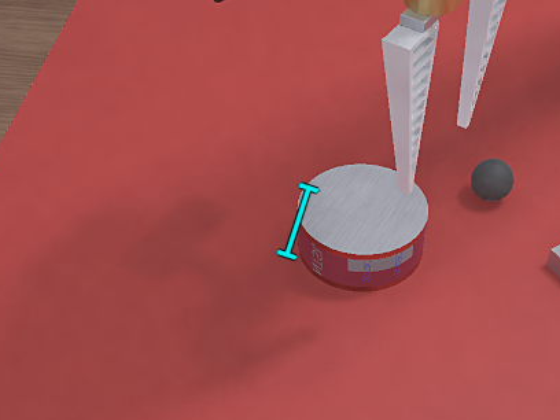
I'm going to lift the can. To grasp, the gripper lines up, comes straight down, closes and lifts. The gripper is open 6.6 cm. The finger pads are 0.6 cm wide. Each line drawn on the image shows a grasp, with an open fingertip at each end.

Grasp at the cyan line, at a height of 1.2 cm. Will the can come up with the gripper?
No
